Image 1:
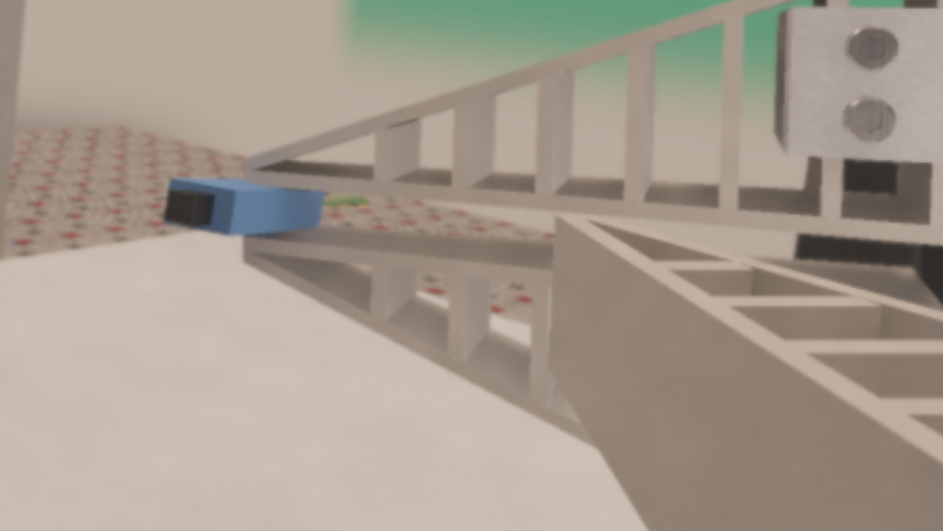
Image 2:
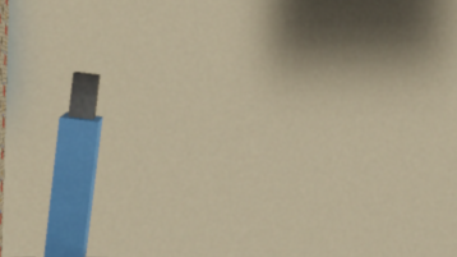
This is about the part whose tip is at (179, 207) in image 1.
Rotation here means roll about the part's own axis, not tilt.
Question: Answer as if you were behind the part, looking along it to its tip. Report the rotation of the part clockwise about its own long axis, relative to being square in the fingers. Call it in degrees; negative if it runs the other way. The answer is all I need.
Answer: -5.9
